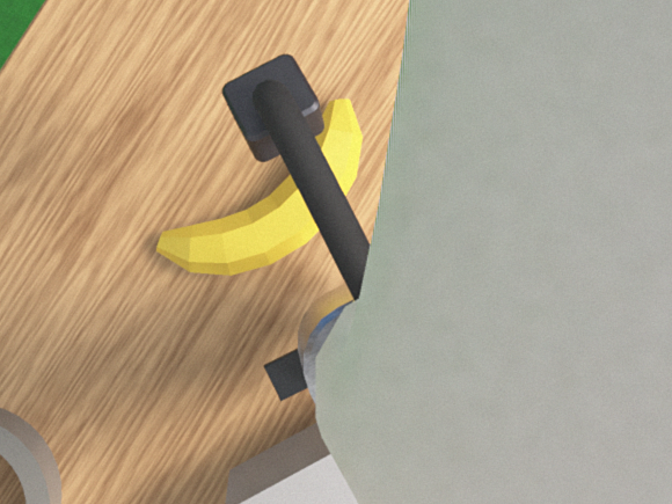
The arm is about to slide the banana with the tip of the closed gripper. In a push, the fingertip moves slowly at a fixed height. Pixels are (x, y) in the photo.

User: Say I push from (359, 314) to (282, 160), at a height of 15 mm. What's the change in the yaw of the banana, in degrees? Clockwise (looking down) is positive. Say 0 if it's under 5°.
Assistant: -36
